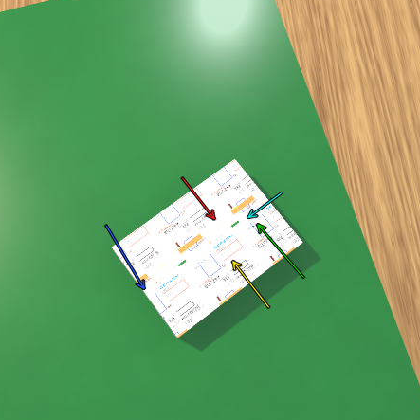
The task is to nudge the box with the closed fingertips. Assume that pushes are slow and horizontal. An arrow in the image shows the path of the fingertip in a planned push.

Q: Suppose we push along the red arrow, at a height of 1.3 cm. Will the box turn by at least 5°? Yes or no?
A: Yes

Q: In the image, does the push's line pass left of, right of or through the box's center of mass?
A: Right of it

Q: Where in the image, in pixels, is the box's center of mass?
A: (206, 247)

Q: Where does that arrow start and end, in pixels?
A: From (182, 178) to (214, 218)
